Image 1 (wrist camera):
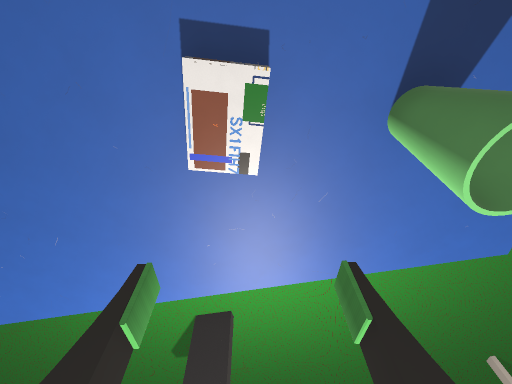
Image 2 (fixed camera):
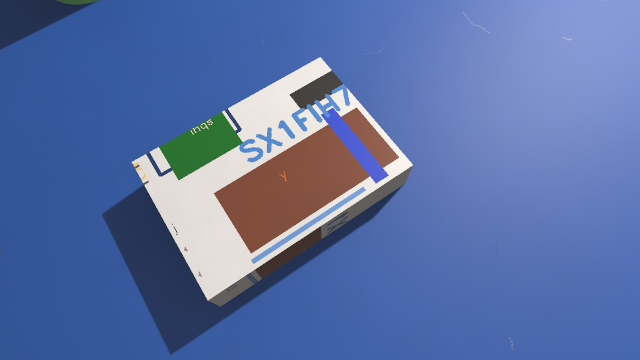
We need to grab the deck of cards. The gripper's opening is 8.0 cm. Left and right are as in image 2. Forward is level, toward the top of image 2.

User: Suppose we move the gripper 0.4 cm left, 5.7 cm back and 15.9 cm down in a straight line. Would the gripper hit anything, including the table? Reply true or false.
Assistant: true
